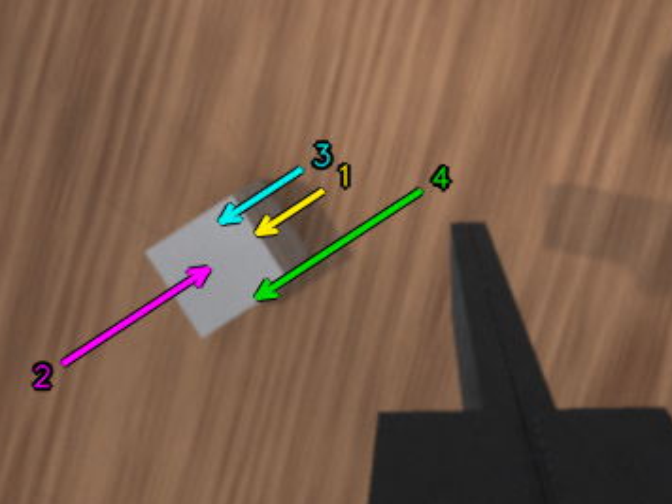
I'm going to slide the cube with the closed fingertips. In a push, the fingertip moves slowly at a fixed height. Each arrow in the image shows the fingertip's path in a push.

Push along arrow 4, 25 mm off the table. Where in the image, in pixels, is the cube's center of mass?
(233, 251)

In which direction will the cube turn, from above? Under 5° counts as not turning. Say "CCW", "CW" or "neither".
CW
